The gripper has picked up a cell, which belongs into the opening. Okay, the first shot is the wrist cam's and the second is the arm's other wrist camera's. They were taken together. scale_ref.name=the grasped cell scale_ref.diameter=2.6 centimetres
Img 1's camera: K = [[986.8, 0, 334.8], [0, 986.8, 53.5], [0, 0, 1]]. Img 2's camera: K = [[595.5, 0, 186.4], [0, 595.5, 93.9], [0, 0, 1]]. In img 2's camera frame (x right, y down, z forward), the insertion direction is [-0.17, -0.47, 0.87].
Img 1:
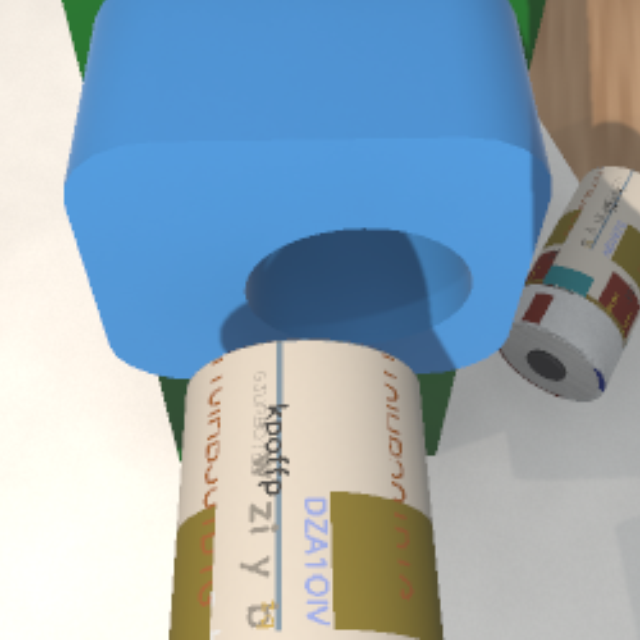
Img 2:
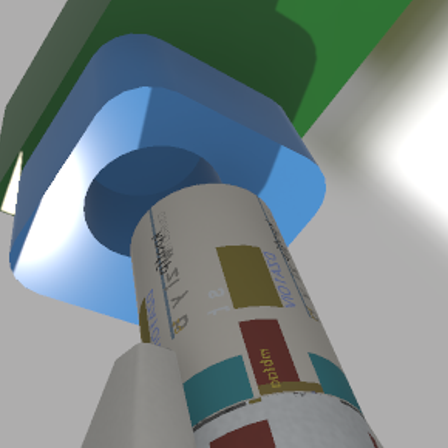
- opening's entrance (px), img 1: [358, 291]
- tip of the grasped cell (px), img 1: [303, 390]
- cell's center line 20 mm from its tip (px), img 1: [305, 586]
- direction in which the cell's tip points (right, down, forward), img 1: [-0.03, -0.73, 0.68]
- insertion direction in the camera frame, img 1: [-0.03, -0.73, 0.68]
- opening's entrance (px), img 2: [155, 205]
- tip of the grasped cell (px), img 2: [203, 241]
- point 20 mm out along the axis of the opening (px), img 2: [170, 284]
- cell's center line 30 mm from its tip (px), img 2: [247, 396]
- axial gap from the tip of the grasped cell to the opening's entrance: 10 mm
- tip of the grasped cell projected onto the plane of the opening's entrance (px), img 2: [193, 204]
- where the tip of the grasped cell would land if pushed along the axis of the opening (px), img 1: [302, 306]
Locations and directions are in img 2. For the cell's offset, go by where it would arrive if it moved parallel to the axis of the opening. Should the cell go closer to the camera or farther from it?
Closer
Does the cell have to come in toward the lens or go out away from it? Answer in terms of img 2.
in
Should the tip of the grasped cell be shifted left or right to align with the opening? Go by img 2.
left
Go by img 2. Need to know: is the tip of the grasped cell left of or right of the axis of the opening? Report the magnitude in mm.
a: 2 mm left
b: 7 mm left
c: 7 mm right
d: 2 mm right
c
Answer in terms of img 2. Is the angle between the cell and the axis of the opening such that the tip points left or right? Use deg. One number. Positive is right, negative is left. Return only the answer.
0
